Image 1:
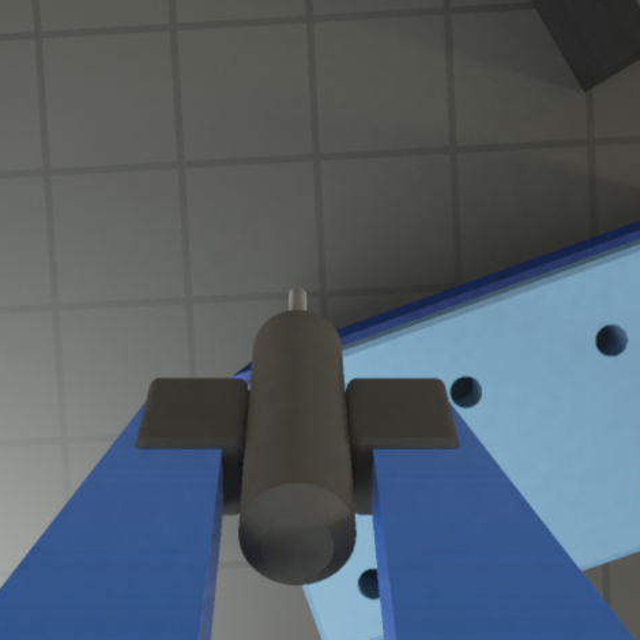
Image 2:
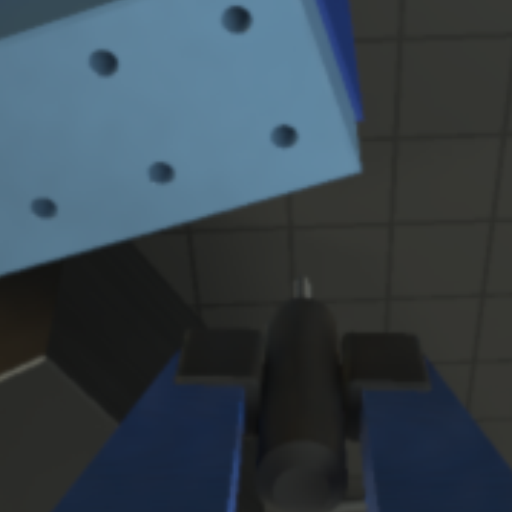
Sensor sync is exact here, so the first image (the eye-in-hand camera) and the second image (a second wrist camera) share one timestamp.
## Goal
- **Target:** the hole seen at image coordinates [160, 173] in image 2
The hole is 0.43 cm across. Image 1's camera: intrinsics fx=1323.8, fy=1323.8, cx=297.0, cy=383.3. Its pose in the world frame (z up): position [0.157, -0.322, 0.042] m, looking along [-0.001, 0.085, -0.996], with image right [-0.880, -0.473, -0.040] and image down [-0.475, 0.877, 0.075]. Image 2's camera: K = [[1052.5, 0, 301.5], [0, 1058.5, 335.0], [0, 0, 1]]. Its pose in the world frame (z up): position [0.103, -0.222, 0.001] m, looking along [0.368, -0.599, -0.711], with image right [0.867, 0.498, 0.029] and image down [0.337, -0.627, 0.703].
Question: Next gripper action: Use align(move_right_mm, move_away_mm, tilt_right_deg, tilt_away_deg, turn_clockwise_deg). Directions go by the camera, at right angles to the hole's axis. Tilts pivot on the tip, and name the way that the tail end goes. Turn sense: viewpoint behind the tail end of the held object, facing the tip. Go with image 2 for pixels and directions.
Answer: align(-22.9, -13.2, 3, 20, 0)
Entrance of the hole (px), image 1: (466, 392)
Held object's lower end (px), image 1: (297, 286)
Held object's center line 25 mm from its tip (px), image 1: (297, 364)
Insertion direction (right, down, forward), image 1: [0.04, -0.07, 1.00]
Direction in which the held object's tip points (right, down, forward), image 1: [0.00, -0.41, 0.91]
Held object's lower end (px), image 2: (301, 275)
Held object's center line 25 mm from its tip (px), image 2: (301, 340)
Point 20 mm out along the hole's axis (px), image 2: (151, 257)
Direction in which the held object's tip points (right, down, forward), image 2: [0.00, -0.41, 0.91]
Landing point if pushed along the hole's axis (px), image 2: (300, 244)
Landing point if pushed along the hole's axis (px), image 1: (299, 286)

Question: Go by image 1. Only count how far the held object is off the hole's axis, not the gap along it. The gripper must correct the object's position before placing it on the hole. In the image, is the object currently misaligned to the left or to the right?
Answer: To the left

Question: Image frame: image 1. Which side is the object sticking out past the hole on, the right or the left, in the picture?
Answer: left
